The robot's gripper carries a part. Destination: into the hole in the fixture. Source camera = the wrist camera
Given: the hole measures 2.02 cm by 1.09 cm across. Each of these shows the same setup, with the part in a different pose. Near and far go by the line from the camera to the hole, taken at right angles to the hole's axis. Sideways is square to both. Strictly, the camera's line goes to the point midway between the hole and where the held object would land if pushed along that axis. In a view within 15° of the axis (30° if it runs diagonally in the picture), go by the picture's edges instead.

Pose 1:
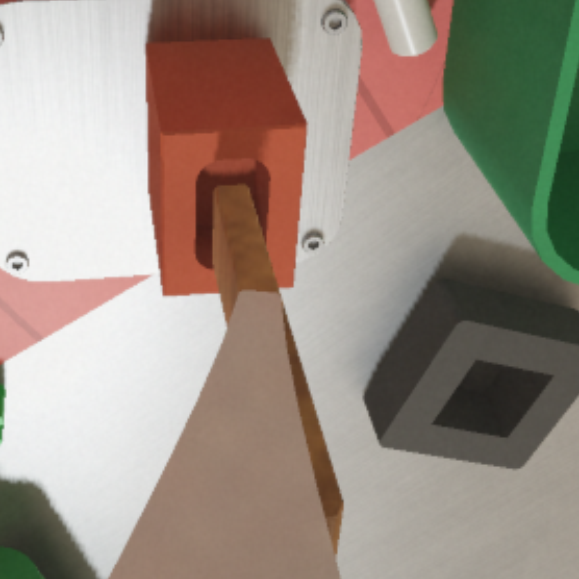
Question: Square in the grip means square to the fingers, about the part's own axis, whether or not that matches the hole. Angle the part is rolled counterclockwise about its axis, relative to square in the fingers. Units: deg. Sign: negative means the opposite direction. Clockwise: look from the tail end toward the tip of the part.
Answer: 0
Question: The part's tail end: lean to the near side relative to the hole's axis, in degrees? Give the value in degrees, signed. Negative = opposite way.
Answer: 0
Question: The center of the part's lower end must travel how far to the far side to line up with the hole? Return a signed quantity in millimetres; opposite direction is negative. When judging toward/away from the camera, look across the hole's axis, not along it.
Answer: +1.1
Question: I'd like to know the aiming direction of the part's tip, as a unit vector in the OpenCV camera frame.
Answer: [-0.13, -0.54, 0.84]

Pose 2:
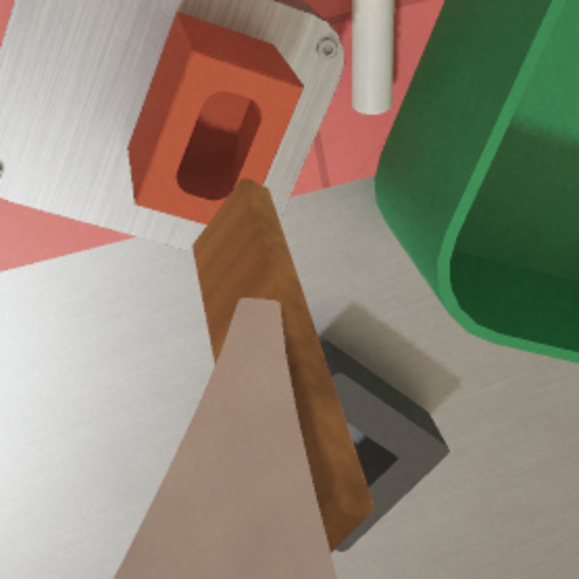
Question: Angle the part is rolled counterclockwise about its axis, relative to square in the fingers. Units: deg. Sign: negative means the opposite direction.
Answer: -31
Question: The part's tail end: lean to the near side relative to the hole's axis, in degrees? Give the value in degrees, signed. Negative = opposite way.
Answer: -10
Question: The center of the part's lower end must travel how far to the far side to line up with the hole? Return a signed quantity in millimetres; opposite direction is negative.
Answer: +2.0
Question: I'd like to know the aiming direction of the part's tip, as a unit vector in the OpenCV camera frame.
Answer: [-0.12, -0.54, 0.83]

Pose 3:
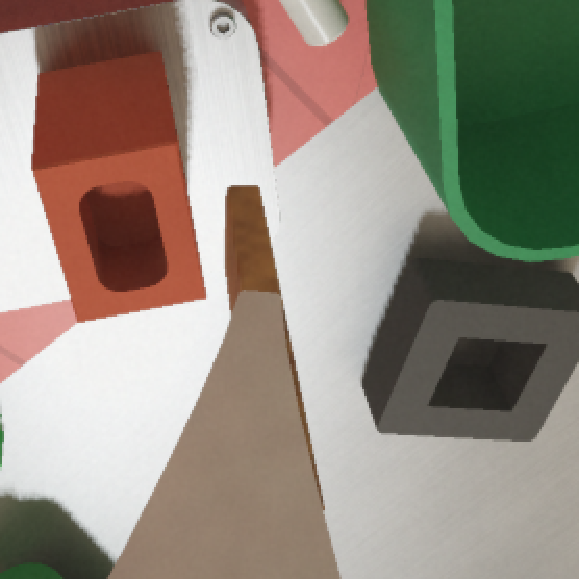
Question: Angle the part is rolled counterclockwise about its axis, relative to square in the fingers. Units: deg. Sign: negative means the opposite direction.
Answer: 0
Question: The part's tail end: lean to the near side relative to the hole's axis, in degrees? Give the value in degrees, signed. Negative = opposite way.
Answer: +1
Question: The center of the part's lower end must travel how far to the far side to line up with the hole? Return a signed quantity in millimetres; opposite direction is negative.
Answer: +1.8
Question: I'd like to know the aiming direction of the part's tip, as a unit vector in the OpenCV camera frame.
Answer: [-0.06, -0.54, 0.84]

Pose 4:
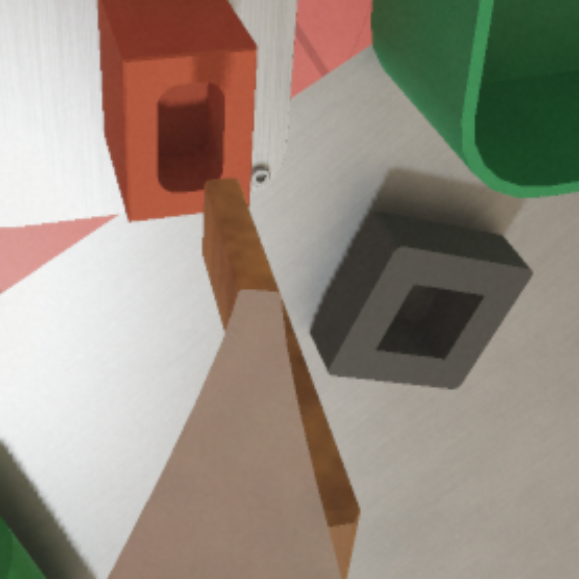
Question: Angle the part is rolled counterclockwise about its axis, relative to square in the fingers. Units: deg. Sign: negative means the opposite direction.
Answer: 0
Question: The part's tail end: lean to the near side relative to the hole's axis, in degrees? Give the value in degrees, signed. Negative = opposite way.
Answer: -1
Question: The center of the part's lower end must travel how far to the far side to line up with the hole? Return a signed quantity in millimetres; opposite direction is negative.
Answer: -1.9
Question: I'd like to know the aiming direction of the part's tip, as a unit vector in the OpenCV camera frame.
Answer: [-0.18, -0.57, 0.80]

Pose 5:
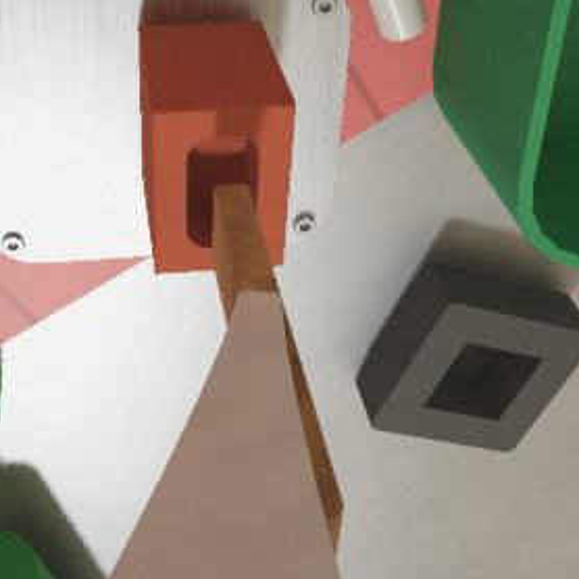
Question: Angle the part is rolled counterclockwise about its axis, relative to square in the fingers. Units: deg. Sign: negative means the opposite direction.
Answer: 0
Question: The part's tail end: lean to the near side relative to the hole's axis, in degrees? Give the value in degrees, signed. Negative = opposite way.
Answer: 0
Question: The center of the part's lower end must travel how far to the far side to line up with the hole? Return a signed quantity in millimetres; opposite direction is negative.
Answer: 0.0
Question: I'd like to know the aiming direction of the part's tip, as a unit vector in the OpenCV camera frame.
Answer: [-0.12, -0.54, 0.83]

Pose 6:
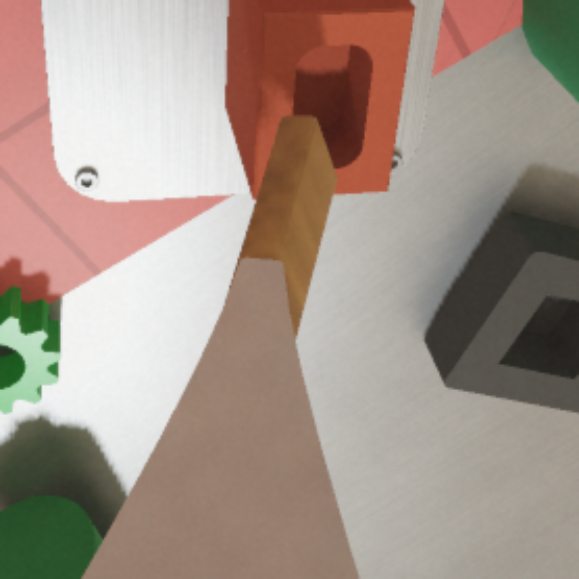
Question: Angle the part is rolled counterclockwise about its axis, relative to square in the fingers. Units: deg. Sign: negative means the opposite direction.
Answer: +12
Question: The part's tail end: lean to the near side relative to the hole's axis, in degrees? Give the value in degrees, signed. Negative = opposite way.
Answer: -14
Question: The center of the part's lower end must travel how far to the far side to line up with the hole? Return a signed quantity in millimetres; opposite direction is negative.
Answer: +2.0
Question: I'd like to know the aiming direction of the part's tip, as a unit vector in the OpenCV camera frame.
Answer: [0.29, -0.81, 0.51]
